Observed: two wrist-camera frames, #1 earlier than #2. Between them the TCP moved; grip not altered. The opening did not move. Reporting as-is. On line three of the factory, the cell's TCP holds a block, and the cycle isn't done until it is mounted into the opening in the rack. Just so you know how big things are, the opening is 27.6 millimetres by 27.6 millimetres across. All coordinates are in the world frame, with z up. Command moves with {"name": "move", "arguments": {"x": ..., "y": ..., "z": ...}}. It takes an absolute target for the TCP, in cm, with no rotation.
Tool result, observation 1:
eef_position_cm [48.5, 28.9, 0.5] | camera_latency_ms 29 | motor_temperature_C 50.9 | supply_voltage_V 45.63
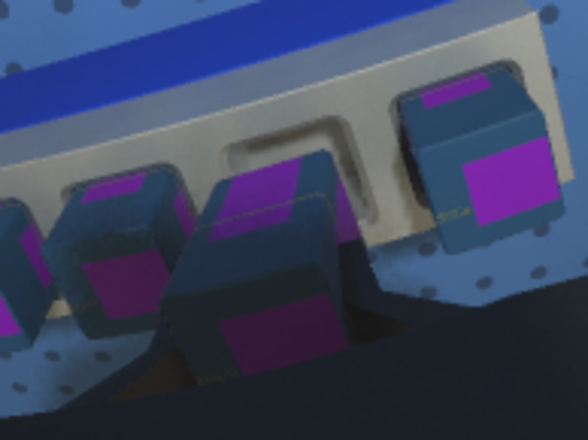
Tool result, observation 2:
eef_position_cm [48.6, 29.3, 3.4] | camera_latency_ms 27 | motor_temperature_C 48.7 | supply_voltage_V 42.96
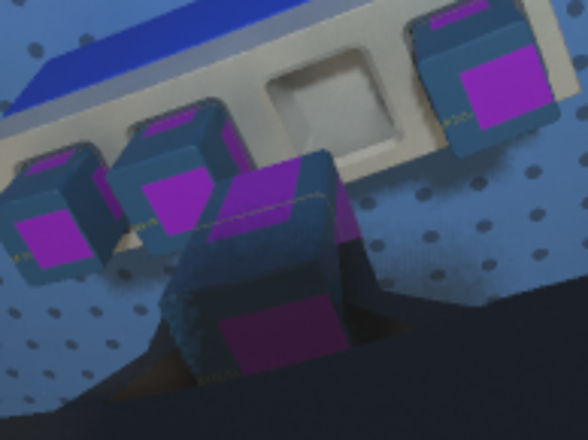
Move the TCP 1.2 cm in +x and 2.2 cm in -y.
{"name": "move", "arguments": {"x": 49.8, "y": 27.1, "z": 3.4}}
